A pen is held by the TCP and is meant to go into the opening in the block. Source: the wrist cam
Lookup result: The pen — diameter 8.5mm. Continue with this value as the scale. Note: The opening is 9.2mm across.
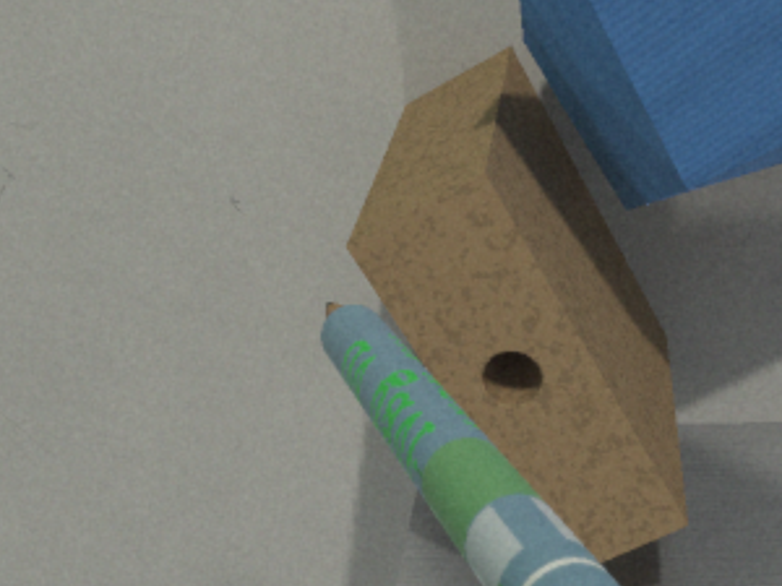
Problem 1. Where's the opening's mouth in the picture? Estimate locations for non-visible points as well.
(512, 379)
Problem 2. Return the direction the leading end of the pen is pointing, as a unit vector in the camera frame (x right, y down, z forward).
[-0.36, -0.40, 0.84]
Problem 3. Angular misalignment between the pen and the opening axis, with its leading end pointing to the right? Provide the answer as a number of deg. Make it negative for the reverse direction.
-17.2
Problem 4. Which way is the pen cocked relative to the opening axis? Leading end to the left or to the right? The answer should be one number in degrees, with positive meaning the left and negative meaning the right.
17.2
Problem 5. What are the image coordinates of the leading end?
(328, 304)
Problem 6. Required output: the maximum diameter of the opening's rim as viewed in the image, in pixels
60
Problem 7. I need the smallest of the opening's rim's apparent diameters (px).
53
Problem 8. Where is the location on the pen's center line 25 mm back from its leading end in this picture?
(365, 351)
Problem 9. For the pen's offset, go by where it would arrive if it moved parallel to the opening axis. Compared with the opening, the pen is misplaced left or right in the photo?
Left
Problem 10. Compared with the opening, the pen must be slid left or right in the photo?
Right
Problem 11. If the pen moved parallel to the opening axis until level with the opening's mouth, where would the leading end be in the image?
(337, 284)
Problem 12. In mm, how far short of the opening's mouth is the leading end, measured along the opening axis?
7.3 mm
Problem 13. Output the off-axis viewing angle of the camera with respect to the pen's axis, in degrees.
16.6
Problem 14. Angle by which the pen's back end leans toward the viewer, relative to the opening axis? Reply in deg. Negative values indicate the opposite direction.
15.1
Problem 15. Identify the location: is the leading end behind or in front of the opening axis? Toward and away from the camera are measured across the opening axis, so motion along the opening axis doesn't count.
In front
